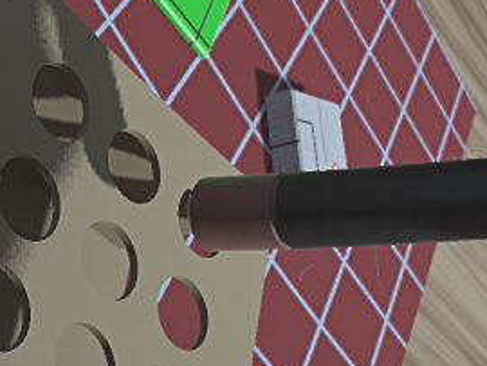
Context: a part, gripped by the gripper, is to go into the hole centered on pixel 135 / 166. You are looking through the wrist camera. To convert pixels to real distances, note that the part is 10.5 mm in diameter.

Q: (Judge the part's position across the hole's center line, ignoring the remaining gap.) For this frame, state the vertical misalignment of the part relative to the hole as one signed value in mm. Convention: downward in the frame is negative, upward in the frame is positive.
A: -9.2 mm
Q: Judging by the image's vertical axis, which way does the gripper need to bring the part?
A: Up
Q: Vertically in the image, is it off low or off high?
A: Low
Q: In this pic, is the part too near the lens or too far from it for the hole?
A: Too near
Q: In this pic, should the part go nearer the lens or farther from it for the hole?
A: Farther
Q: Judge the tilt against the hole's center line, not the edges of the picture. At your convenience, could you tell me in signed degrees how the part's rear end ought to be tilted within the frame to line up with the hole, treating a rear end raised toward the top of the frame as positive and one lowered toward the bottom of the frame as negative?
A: +9.6°
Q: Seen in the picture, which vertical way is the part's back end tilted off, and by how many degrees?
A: Down, 9.6°
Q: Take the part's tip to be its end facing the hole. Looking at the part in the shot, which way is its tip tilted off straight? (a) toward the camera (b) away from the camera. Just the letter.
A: a
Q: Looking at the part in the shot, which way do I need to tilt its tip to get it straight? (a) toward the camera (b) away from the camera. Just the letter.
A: b
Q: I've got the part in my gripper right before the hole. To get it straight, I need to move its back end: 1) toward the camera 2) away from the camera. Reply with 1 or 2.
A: 1
